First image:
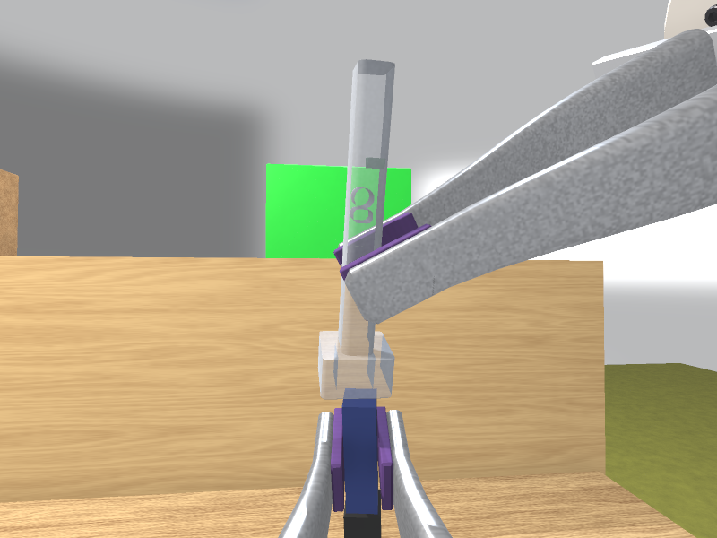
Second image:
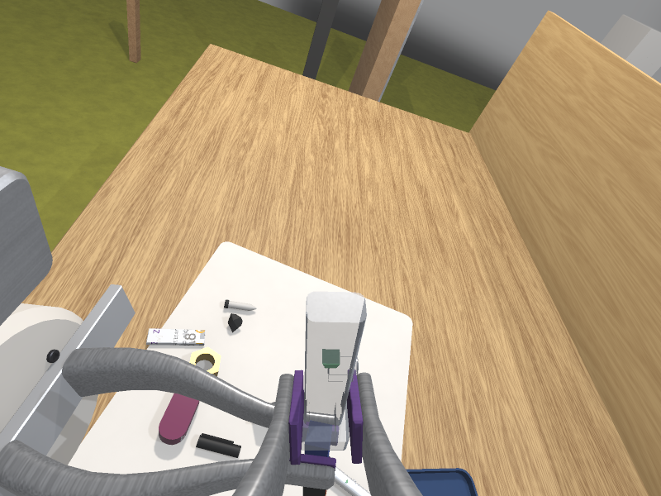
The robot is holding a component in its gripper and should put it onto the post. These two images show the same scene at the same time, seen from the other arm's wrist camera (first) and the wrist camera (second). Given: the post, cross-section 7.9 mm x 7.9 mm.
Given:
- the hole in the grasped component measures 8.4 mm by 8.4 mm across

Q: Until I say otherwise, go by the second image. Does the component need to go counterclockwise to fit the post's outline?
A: No
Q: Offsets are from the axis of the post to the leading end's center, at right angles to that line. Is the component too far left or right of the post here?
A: right
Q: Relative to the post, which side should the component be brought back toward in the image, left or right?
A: Left
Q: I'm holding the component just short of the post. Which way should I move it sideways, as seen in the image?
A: Left.
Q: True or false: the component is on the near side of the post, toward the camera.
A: False
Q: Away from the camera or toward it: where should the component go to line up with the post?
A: Toward it
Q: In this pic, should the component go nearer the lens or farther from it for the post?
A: Nearer
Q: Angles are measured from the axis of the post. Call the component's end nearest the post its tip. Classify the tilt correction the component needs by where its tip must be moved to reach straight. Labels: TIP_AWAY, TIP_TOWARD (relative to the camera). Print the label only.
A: TIP_TOWARD
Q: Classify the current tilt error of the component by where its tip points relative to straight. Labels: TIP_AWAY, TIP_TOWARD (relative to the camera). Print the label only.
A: TIP_AWAY
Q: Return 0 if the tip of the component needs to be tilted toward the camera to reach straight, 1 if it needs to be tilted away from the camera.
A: 0
